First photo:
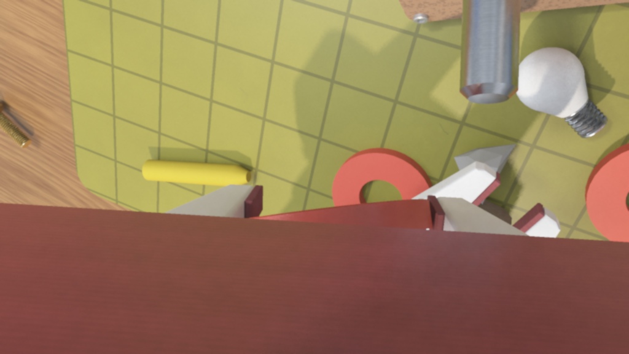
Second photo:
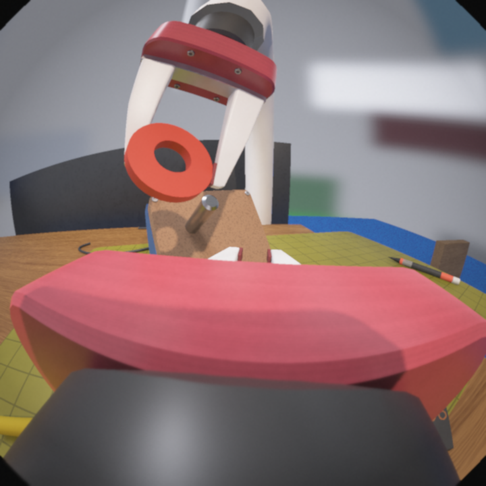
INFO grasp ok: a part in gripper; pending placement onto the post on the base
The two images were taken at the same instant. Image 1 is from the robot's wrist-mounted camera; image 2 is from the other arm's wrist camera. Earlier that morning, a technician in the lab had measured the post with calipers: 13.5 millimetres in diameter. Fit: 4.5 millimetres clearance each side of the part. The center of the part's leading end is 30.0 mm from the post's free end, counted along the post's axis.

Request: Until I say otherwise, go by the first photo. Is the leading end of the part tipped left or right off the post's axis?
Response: Left
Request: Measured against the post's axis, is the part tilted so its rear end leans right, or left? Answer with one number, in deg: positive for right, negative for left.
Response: 10
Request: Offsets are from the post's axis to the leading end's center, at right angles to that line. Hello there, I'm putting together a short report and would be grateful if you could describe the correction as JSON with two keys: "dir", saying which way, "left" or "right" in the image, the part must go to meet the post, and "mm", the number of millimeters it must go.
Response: {"dir": "right", "mm": 38.7}
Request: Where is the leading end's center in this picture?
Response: (320, 213)
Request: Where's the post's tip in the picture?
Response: (488, 98)
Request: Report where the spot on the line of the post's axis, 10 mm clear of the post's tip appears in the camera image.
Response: (487, 139)
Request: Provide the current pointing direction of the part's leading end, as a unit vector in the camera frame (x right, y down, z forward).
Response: [-0.12, -0.99, 0.11]
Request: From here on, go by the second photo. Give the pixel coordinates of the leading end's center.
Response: (168, 162)
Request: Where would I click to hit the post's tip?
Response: (211, 201)
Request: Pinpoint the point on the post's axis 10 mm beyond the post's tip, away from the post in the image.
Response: (216, 194)
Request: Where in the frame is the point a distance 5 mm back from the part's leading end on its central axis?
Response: (172, 157)
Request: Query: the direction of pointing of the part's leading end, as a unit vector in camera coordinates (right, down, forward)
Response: [-0.65, 0.29, 0.70]
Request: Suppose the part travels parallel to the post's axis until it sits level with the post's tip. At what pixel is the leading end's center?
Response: (159, 190)
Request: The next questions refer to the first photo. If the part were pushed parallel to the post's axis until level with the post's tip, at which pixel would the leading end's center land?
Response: (327, 92)
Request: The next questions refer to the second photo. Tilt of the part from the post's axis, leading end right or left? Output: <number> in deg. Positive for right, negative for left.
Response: -10
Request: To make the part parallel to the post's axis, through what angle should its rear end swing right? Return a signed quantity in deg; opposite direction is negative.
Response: -10
